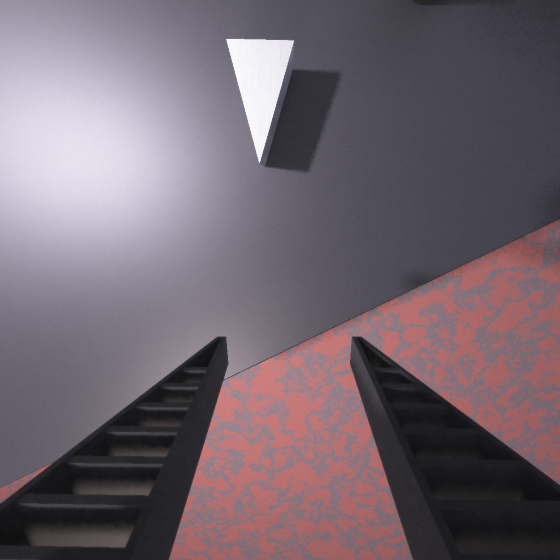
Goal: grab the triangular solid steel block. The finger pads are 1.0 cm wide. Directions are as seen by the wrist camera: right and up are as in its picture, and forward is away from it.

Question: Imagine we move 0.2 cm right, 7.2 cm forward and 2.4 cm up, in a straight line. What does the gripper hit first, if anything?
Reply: Nothing
